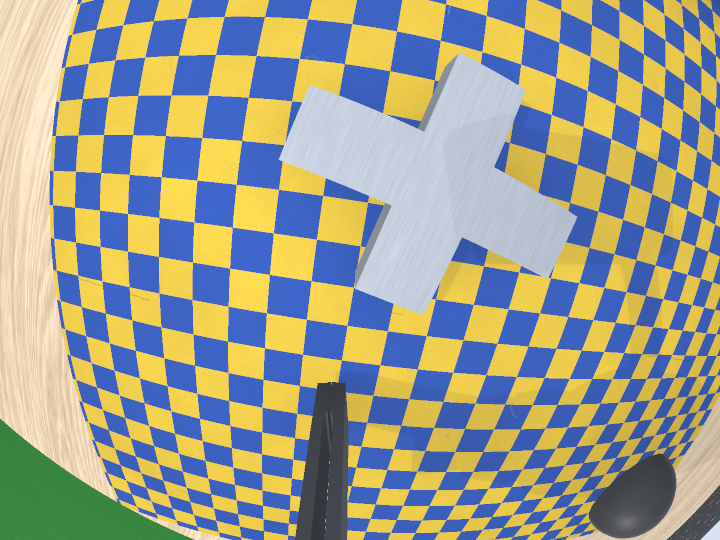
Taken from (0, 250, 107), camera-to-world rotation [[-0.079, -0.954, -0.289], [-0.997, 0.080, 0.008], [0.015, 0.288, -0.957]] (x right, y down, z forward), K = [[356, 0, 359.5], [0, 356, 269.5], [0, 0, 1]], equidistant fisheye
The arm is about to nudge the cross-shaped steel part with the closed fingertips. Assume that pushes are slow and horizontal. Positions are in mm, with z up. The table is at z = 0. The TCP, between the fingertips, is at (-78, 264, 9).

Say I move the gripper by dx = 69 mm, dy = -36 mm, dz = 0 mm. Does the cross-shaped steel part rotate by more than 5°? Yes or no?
No

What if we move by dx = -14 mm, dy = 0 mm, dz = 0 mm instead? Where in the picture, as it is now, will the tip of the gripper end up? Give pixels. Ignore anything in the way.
(338, 434)

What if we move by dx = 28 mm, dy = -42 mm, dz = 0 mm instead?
(458, 324)

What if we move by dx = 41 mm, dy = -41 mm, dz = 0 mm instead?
(454, 286)

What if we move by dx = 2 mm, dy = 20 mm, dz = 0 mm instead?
(276, 404)

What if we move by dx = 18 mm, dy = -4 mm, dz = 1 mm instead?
(341, 365)
